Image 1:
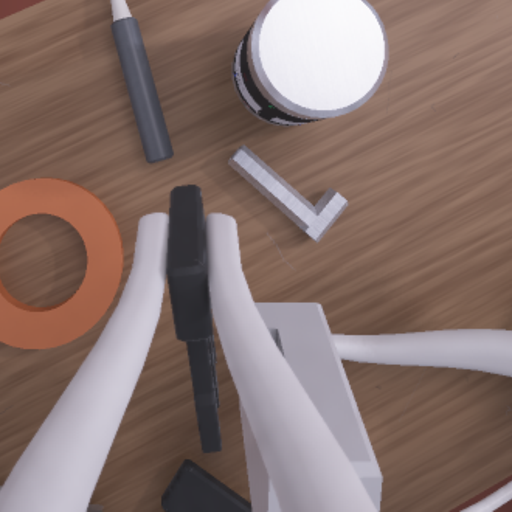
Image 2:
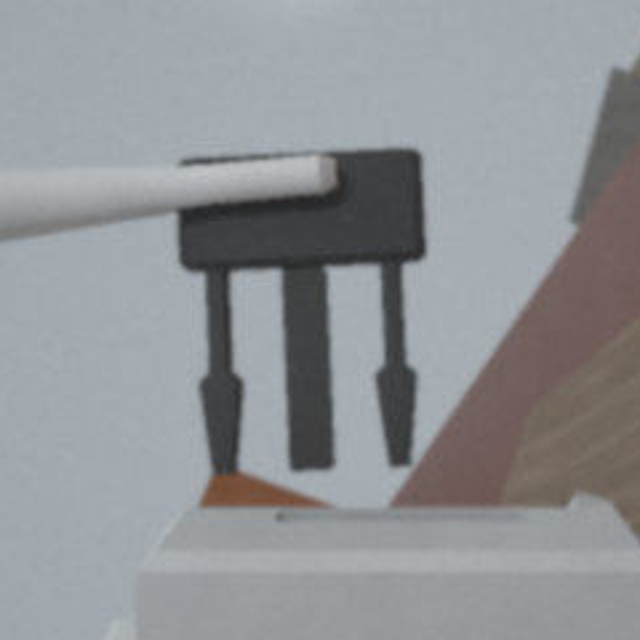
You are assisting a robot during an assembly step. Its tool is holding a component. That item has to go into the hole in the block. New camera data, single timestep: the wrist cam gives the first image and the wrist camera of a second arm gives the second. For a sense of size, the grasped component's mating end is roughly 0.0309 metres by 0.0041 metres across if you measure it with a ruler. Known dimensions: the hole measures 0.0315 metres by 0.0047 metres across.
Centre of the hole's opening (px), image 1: (277, 368)
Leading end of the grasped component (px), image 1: (209, 399)
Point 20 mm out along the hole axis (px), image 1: (280, 294)
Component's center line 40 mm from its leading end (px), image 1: (187, 241)
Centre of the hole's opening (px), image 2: (401, 516)
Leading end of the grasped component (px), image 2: (312, 470)
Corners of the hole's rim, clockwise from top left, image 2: (278, 511), (524, 511), (528, 521), (274, 521)
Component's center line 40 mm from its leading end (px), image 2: (300, 188)
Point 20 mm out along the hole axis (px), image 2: (401, 358)
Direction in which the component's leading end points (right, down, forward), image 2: [0.05, 1.00, -0.05]
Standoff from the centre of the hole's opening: 2.0 mm
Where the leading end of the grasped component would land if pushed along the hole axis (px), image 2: (312, 484)
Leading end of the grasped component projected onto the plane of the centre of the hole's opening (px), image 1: (209, 407)

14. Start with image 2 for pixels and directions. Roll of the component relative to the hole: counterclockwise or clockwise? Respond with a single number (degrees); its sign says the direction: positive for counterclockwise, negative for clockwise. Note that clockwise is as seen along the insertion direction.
-0.8

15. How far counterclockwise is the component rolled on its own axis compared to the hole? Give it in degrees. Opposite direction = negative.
-0.8

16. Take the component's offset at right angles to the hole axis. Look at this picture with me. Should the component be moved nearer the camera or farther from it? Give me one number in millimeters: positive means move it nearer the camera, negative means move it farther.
+17.6 mm

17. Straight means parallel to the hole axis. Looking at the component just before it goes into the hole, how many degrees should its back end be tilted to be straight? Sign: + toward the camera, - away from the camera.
+7.9°

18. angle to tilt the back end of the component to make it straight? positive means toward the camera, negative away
+7.9°

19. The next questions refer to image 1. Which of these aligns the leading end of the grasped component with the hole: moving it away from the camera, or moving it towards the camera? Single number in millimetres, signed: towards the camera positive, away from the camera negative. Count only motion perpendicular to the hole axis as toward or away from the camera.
-14.5

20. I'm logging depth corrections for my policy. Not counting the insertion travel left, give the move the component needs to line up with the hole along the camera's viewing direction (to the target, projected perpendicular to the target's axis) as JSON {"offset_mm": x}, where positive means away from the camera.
{"offset_mm": 14.5}
